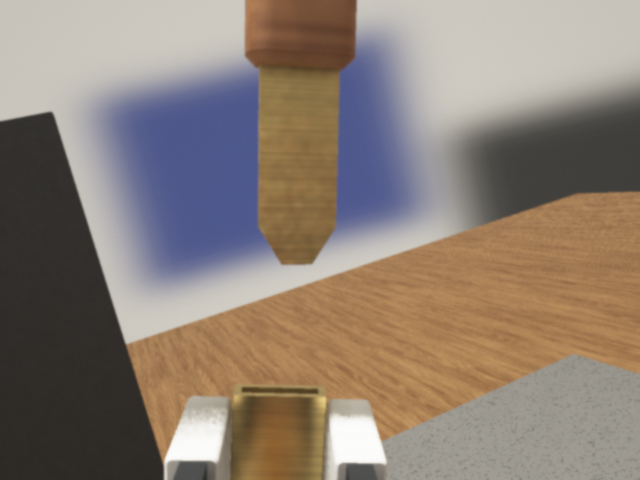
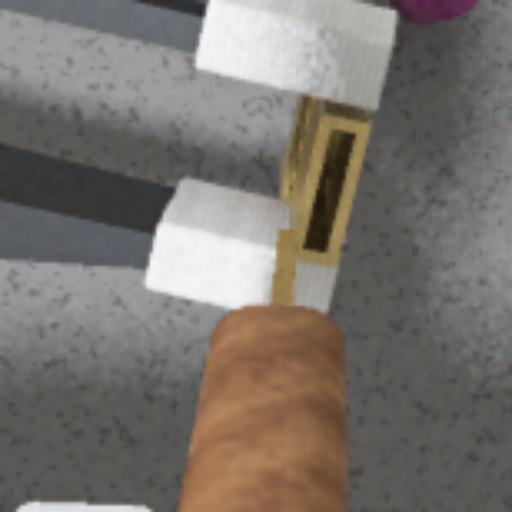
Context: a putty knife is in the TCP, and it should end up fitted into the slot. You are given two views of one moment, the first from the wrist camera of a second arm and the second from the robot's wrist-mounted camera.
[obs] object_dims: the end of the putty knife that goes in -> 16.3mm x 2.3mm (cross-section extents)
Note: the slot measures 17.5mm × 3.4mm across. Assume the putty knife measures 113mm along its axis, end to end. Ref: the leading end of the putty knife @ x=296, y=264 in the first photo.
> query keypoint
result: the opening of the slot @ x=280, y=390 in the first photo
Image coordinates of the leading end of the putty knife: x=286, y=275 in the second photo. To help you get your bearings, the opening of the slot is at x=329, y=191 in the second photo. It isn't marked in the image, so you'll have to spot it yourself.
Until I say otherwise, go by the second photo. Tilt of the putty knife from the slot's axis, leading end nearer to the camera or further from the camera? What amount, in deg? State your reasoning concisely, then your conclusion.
Leading end at x=286, y=275
50 mm back along its center line: x=271, y=441
If it were straight, that would be at x=279, y=455
The difference has a component of 14.2 px nearer to the camera
At about 9.88 px/mm, that's 14.2 / 9.88 = 1.4 mm
Its rear end leans asin(1.4 / 50) = 2° that way, so its leading end points further from the camera
=> 2° further
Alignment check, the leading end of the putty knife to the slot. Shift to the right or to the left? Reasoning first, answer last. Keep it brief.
Leading end at x=286, y=275, slot at x=329, y=191
Gap along the axis ≈ 29.8 mm
Pushed straight in, it lands at x=288, y=200
Its miss has a component of 40.6 px to the left
Scale that way ≈ 7.37 px/mm
Offset = 40.6 / 7.37 = 5.5 mm
=> right
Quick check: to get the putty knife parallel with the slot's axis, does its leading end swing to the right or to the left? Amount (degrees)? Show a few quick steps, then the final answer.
Leading end at x=286, y=275
50 mm back along its center line: x=271, y=441
If it were straight, that would be at x=279, y=455
The difference has a component of 8.1 px to the left
At about 10.6 px/mm, that's 8.1 / 10.6 = 0.8 mm
Its rear end leans asin(0.8 / 50) = 1° that way, so its leading end points to the right
=> 1° left
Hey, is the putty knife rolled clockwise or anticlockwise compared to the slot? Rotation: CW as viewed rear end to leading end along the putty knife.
anticlockwise
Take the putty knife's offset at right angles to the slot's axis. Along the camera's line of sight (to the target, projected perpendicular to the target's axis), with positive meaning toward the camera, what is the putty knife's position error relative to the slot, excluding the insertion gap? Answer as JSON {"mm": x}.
{"mm": -1.3}
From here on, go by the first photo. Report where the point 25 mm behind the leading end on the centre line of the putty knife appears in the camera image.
x=298, y=145
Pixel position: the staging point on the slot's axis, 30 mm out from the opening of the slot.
x=285, y=259
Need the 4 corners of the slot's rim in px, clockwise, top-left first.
x=242, y=386, x=318, y=388, x=318, y=394, x=240, y=392
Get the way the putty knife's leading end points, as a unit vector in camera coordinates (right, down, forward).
[-0.02, 0.99, 0.13]
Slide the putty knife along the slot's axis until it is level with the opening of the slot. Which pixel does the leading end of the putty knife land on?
x=291, y=399
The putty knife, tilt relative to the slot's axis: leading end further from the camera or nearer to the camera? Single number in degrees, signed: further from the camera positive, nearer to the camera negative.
1
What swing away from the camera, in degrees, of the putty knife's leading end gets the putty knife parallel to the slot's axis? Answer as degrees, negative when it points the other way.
-1
